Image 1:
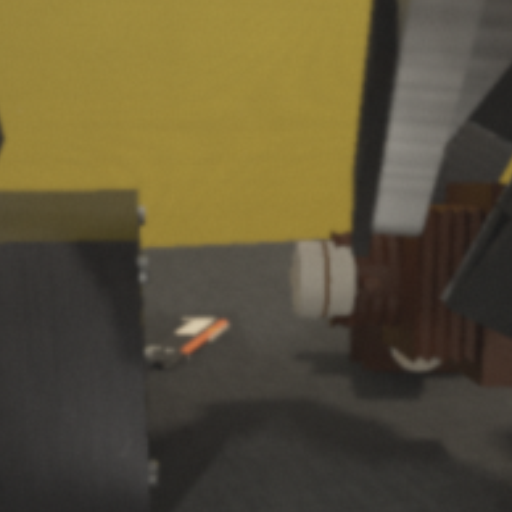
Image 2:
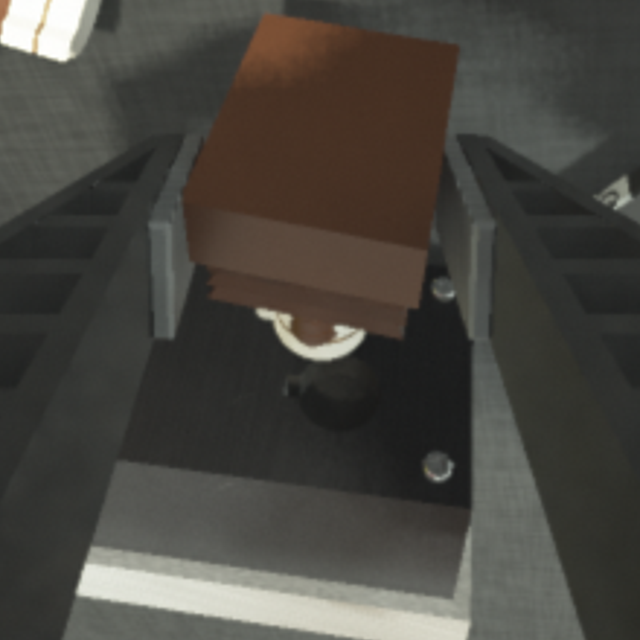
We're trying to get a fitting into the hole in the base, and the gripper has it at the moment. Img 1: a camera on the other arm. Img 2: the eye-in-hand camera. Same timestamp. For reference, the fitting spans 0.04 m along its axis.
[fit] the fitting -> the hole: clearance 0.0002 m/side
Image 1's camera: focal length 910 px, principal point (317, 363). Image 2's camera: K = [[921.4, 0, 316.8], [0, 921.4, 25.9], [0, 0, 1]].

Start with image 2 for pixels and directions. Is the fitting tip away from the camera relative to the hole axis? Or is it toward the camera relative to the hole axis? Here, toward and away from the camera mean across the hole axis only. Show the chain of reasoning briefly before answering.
Image 2: tip at (320, 319), hole at (338, 391)
Image 1: tip at (296, 279), hole at (142, 316)
Let g be the gap along the axis, d the offset away from image 2's camera, and s the offset to the right in image 2
s ≈ -2.9 mm
In image 2 it looks 9.5 mm out along the axis: 0.51 g + 0.86 d + 0.01 s = 9.5
In image 1 it looks 27.1 mm out along the axis: 1.0 g - 0.01 s = 27.1
Solving: g = 27.1 mm, d = -5.0 mm
Answer: toward

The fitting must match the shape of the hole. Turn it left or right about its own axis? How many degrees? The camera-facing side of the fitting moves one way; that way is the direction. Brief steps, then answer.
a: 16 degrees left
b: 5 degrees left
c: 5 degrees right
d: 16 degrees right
Across its tip, its midline runs from (271, 309) to (371, 330)
Matched to the hole, that would run from (270, 312) to (372, 327)
So it's rolled about 5° left
Answer: c

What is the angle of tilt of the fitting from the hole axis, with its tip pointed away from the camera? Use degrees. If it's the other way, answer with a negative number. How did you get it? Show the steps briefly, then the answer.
If it were straight, the fitting would be seen about 34° from end-on
It's seen about 35° from end-on
Its rear end leans 35 - 34 = 1° away from the camera, so its tip points toward the camera
Answer: -1

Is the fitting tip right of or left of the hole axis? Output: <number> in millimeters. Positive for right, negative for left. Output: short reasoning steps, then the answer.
Tip at (320, 319), hole at (338, 391)
Gap along the axis ≈ 27.1 mm
Pushed straight in, it lands at (320, 418)
Its miss has a component of 17.5 px left
Scale that way ≈ 6.07 px/mm
Offset = 17.5 / 6.07 = 2.9 mm
Answer: -2.9
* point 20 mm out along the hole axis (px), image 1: (258, 312)
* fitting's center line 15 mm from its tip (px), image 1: (379, 279)
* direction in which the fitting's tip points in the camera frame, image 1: [-0.99, 0.02, -0.15]
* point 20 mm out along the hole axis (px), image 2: (340, 320)
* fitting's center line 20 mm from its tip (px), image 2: (326, 228)
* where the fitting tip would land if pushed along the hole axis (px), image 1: (140, 284)
